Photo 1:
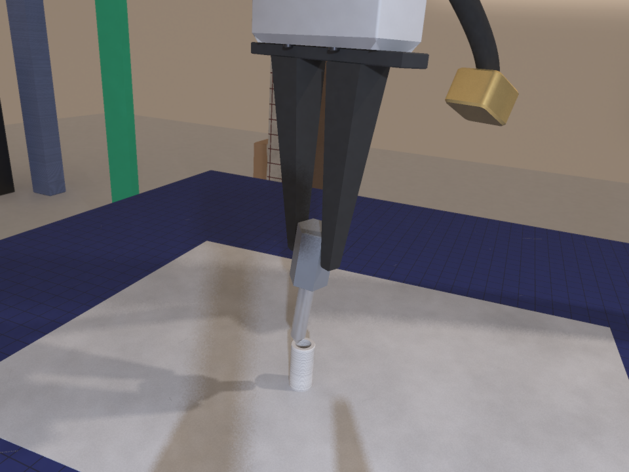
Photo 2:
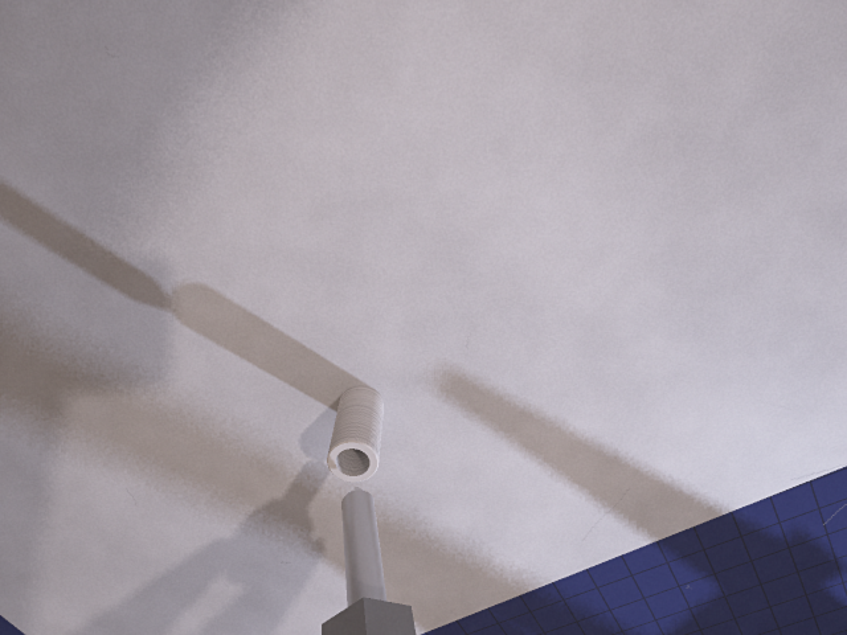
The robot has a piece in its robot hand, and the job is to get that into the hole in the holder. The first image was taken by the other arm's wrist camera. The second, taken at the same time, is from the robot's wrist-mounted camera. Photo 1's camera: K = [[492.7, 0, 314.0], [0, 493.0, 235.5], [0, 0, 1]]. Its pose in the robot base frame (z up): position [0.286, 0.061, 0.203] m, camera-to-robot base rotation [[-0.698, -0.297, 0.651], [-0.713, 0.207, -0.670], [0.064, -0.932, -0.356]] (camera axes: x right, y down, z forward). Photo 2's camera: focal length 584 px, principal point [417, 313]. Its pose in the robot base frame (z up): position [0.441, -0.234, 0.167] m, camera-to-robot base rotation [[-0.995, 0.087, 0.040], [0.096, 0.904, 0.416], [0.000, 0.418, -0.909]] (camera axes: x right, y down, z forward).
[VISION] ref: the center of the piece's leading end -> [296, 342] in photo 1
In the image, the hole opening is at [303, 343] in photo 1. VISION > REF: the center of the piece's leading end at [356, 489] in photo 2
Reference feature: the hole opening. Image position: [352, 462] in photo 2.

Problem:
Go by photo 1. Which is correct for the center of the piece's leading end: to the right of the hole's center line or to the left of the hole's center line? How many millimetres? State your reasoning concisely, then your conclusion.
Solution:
Tip at [296, 342], hole at [303, 343]
Gap along the axis ≈ 4.2 mm
Pushed straight in, it lands at [296, 347]
Its miss has a component of 6.7 px to the left
Scale that way ≈ 1.62 px/mm
Offset = 6.7 / 1.62 = 4.1 mm
Answer: Left, 4.1 mm
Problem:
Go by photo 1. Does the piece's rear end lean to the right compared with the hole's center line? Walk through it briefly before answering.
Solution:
Tip at [296, 342]
50 mm back along its center line: [309, 273]
If it were straight, that would be at [301, 267]
The difference has a component of 8.5 px to the right
At about 1.76 px/mm, that's 8.5 / 1.76 = 4.8 mm
Its rear end leans asin(4.8 / 50) = 6° that way, so its tip points to the left
Answer: Yes
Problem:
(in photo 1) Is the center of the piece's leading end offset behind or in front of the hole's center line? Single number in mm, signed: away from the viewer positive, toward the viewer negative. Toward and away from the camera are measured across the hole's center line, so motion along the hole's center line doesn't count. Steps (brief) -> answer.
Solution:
Photo 1: tip at [296, 342], hole at [303, 343]
Photo 2: tip at [356, 489], hole at [352, 462]
Let g be the gap along the axis, d the offset away from photo 1's camera, and s the offset to the right in photo 1
s ≈ -4.1 mm
In photo 1 it looks 0.8 mm out along the axis: 0.84 g + 0.55 d = 0.8
In photo 2 it looks 2.3 mm across the axis (right is positive): -0.87 d + 0.49 s = 2.3
Solving: g = 4.2 mm, d = -5.0 mm
Answer: -5.0
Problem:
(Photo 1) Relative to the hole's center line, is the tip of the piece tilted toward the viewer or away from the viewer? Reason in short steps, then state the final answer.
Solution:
If it were straight, the piece would be seen about 57° from end-on
It's seen about 50° from end-on
Its rear end leans 57 - 50 = 7° toward the viewer, so its tip points away from the viewer
Answer: Away
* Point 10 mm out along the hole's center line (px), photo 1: [304, 329]
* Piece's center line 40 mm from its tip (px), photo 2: [367, 609]
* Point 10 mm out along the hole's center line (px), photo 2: [349, 486]
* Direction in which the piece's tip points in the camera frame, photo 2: [-0.16, -0.42, 0.89]
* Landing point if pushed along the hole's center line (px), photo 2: [357, 479]
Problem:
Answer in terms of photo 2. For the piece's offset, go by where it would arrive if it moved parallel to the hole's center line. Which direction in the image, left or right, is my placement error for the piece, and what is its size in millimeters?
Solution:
Right, 2.2 mm
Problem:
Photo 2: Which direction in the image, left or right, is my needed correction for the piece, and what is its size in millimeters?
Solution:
Left, 2.2 mm
